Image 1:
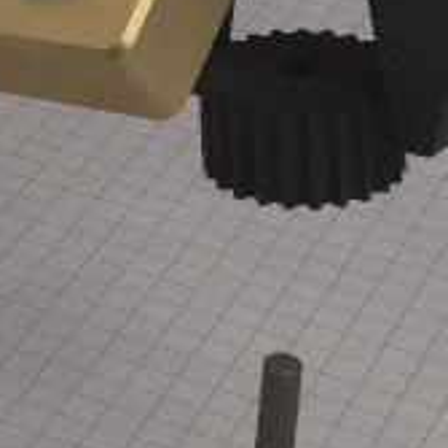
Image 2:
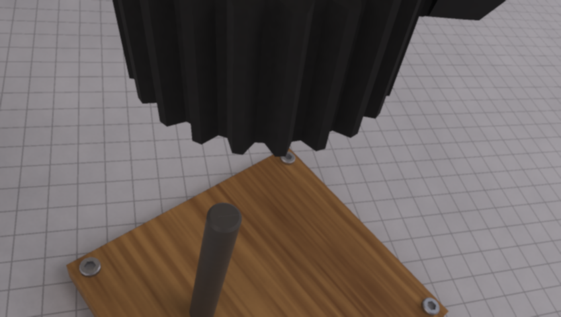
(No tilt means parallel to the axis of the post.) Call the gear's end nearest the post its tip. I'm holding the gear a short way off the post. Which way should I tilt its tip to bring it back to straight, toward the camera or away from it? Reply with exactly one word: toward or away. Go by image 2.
toward
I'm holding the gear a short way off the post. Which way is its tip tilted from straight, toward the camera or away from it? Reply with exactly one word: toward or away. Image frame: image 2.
away
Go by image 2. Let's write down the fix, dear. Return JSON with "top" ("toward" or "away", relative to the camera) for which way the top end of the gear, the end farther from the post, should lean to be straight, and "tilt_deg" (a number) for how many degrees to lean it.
{"top": "away", "tilt_deg": 2}
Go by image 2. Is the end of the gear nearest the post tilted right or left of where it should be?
right
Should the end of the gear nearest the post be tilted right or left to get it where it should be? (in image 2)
left
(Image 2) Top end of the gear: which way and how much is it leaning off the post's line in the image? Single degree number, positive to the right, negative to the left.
-7°
